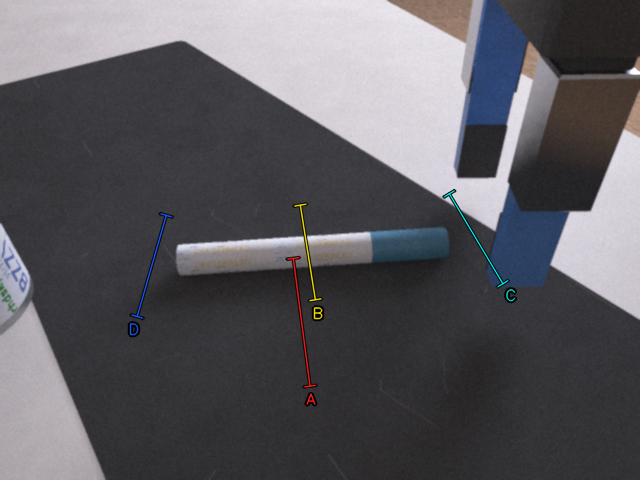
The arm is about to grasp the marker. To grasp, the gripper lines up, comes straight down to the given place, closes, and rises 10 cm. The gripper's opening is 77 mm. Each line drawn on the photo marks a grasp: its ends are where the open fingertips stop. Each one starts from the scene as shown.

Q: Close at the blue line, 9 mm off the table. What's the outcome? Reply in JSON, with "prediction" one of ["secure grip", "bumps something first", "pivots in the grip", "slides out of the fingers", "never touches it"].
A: {"prediction": "never touches it"}

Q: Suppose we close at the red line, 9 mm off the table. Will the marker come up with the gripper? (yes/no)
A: no

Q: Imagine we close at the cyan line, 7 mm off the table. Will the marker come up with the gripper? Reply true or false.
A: false
